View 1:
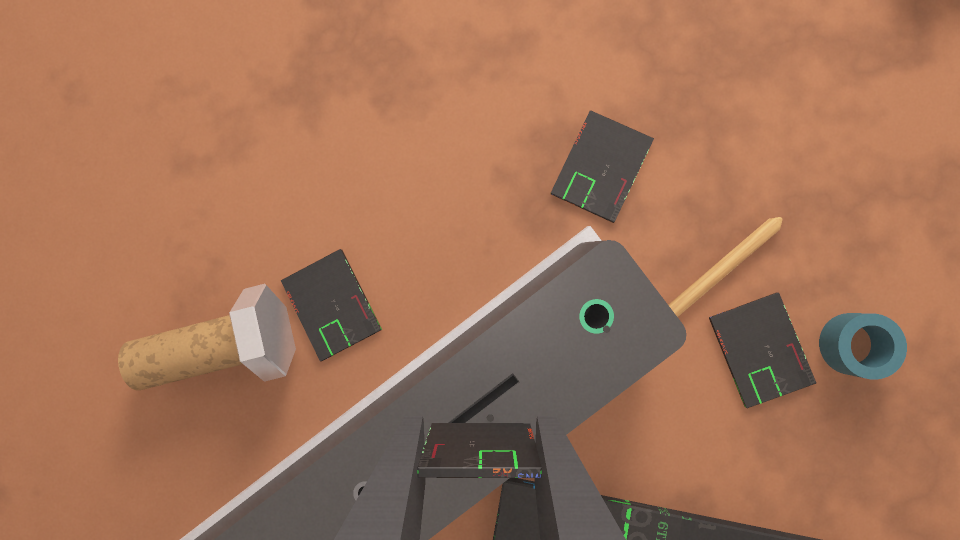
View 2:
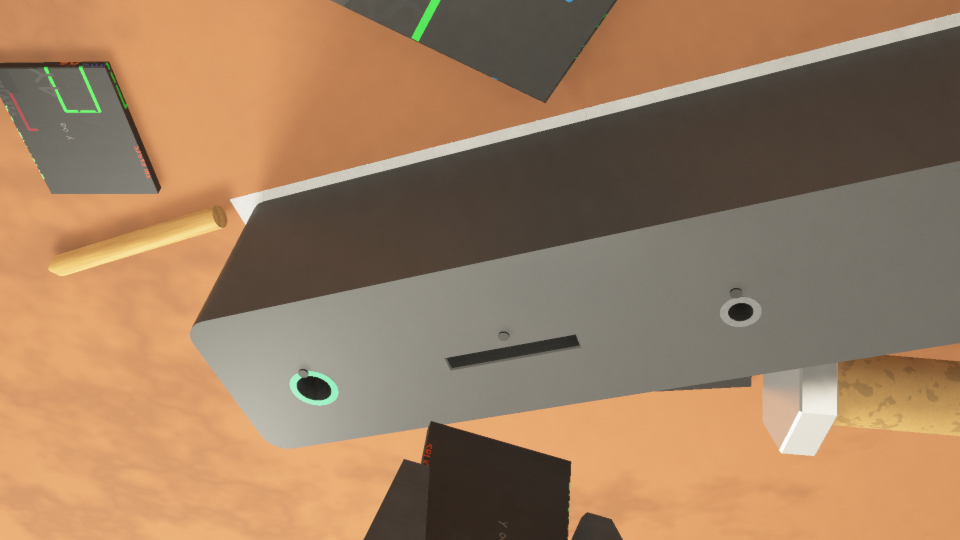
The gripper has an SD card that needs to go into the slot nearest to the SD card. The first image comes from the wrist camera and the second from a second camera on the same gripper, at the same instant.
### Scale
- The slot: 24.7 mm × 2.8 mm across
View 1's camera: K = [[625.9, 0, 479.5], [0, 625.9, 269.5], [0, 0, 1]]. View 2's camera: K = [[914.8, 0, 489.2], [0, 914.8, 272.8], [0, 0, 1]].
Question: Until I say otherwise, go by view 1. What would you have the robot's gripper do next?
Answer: Roll the SD card 38° counterclockwise, as seen from its back end. Then push it straight in.

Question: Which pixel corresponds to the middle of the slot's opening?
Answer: (480, 405)

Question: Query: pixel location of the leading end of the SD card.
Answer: (480, 427)

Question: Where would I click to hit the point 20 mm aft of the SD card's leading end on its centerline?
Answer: (480, 453)

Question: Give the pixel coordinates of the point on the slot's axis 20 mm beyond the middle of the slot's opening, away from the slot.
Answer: (480, 425)

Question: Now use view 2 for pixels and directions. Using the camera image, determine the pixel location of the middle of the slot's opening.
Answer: (511, 352)

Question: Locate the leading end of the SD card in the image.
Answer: (499, 444)

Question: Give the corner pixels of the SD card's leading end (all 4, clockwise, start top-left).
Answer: (431, 420), (571, 460), (566, 467), (427, 427)

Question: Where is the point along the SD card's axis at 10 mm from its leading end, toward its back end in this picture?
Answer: (493, 495)

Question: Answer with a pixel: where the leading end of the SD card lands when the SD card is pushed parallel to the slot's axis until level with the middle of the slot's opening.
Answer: (511, 352)

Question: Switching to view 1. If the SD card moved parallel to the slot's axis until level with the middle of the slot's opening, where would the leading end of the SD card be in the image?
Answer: (480, 405)

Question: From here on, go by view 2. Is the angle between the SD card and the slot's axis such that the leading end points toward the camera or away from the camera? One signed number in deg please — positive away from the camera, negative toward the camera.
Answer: -1
